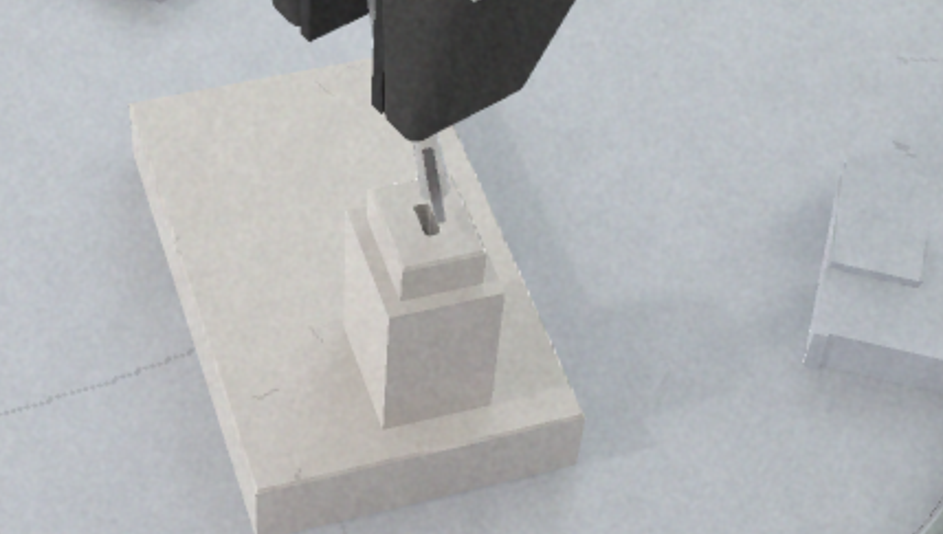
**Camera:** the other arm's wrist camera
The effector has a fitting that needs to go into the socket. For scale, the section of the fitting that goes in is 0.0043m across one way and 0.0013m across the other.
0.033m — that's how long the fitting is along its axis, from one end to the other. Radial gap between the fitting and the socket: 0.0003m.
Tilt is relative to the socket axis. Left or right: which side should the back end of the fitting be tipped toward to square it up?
Right
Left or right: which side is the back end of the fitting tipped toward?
Left
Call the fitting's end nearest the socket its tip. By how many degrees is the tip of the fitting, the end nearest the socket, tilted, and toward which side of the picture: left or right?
11.6° to the right
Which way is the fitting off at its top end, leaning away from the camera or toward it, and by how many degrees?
Away from the camera, 6.2°
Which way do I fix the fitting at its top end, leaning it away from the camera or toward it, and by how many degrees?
Toward the camera, 6.2°
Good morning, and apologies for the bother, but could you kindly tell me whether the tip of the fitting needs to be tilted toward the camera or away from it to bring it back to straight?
Away
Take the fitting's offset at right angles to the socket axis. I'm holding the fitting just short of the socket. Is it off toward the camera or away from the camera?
It's off toward the camera.
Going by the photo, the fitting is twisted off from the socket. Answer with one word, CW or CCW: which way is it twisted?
CW
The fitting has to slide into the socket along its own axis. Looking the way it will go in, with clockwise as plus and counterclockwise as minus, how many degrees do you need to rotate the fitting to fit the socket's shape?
-11.9°
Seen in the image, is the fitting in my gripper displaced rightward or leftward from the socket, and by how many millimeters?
Rightward, 1 mm
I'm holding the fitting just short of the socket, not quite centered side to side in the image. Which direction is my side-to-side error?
Rightward.
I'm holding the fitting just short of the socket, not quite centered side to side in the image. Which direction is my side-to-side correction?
Leftward.
